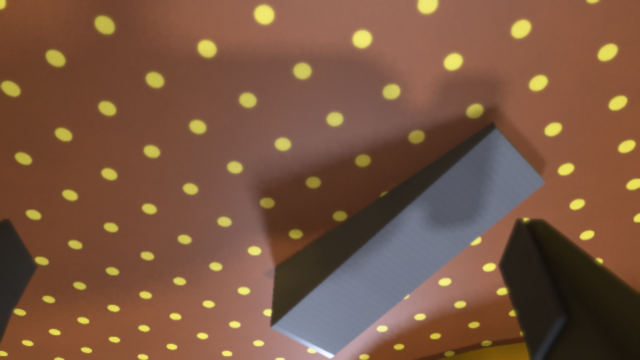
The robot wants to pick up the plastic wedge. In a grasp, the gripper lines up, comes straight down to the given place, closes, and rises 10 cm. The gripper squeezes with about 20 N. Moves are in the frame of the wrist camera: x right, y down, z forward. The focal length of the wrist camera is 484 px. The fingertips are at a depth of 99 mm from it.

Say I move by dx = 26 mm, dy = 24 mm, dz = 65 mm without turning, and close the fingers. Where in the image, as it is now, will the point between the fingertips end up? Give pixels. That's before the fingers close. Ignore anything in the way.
(365, 289)

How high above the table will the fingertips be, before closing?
8 mm

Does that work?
Yes
